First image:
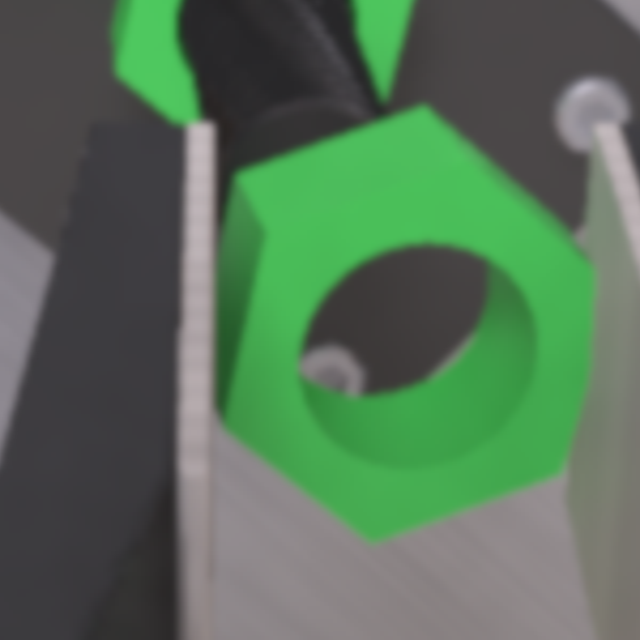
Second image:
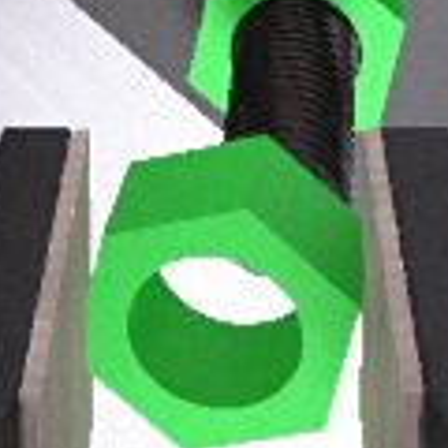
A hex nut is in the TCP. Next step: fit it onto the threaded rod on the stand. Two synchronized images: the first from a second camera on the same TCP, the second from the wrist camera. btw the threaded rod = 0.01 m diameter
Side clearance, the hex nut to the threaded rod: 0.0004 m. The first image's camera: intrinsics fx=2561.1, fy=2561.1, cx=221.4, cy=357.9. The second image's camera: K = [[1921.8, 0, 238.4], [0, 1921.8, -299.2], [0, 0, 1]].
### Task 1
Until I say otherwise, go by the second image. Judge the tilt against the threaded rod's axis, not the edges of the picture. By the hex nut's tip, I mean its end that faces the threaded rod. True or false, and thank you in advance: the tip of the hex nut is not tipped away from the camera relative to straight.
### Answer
True
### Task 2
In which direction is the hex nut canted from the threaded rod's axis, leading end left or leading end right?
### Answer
right
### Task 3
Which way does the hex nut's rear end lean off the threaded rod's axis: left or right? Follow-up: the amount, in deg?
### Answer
left, 5°
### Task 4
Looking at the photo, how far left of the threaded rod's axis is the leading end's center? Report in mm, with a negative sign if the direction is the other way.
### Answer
3
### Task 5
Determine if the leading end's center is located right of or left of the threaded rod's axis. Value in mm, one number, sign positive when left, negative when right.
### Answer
3
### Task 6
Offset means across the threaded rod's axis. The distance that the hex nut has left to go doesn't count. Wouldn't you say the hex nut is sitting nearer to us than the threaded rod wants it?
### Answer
Yes
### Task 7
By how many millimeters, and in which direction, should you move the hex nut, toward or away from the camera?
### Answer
2 mm away from the camera
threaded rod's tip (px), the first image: (310, 194)
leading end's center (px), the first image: (378, 290)
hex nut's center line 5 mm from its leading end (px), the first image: (401, 329)
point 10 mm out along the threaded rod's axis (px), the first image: (332, 277)
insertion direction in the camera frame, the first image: [-0.07, -0.44, 0.90]
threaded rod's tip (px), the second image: (280, 220)
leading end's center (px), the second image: (236, 251)
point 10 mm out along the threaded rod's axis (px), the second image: (273, 303)
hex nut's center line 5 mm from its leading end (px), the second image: (224, 299)
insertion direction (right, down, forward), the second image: [0.07, -0.26, 0.96]
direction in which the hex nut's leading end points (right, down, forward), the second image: [0.16, -0.32, 0.93]
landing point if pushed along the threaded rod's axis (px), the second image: (244, 193)
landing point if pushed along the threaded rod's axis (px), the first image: (360, 229)
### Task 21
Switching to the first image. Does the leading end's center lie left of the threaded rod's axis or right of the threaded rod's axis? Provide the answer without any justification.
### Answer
right
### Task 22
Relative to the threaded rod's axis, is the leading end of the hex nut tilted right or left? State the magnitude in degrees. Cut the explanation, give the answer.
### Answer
left, 6°
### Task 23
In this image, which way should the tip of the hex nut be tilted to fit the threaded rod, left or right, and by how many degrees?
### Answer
Right, 6 degrees
